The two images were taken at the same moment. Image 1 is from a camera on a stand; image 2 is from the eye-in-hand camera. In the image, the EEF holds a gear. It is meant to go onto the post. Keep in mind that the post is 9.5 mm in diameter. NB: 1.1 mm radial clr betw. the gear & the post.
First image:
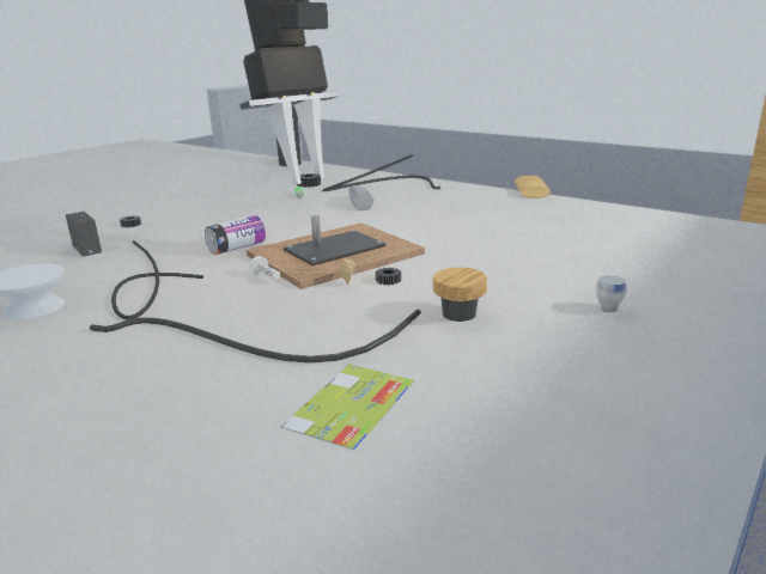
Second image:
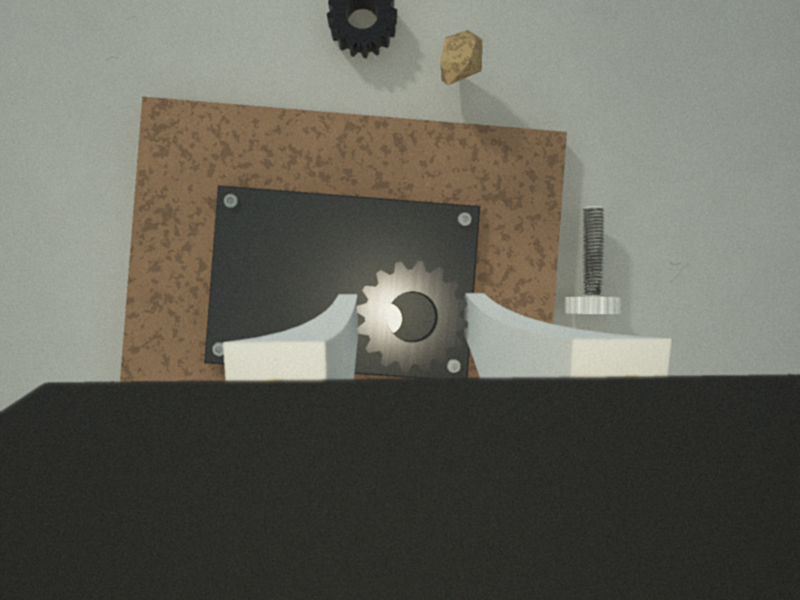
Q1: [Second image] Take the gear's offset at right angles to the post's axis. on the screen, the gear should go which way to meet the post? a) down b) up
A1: a

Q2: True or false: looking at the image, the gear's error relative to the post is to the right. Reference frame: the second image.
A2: True
